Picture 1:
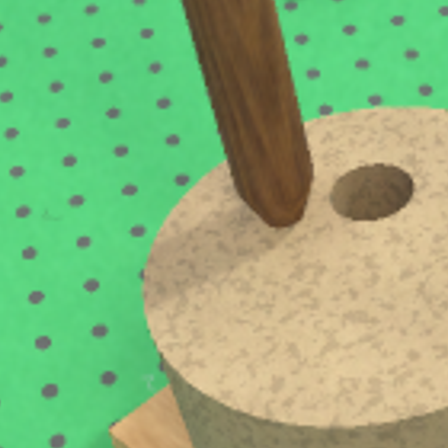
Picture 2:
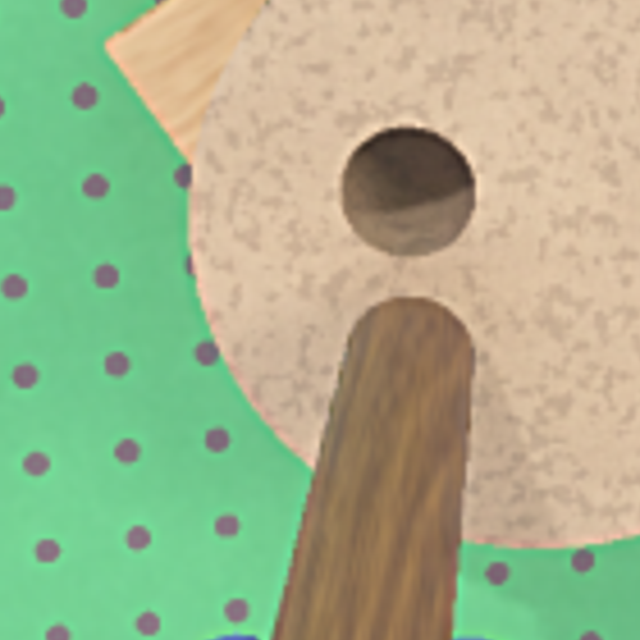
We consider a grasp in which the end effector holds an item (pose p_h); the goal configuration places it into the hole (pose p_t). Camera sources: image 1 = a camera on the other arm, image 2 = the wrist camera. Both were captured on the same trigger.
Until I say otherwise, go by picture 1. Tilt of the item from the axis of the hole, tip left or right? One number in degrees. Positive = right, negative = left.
0
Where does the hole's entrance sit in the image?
[371, 191]
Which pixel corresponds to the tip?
[283, 213]
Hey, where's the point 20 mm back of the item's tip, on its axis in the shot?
[260, 124]
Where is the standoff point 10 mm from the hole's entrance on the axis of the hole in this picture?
[362, 148]
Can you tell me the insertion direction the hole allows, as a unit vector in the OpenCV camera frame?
[0.20, 0.71, 0.67]
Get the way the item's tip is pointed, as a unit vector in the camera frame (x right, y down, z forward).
[0.20, 0.71, 0.67]
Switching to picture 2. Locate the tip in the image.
[414, 330]
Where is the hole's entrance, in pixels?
[408, 192]
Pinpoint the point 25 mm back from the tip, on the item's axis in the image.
[399, 418]
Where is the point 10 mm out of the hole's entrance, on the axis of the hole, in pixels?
[402, 219]
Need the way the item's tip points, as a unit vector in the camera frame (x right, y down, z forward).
[0.04, -0.24, 0.97]
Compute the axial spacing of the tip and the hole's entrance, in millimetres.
0.1
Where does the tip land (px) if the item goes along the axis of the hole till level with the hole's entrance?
[414, 330]
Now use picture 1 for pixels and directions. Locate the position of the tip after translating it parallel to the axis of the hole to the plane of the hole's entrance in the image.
[283, 214]
